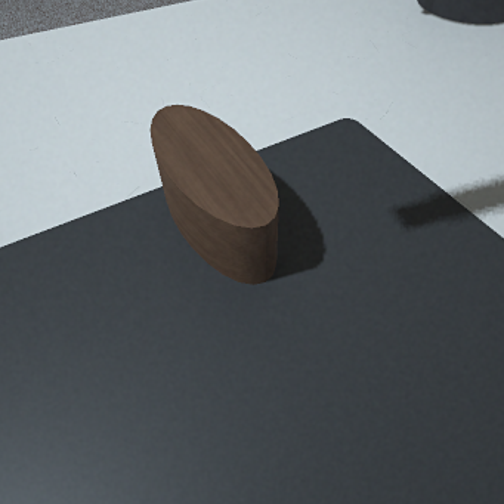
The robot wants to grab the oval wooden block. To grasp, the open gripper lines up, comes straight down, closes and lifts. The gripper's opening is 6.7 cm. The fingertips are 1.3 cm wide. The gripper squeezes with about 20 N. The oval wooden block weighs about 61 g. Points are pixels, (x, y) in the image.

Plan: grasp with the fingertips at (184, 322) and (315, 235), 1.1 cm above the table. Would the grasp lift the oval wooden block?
No
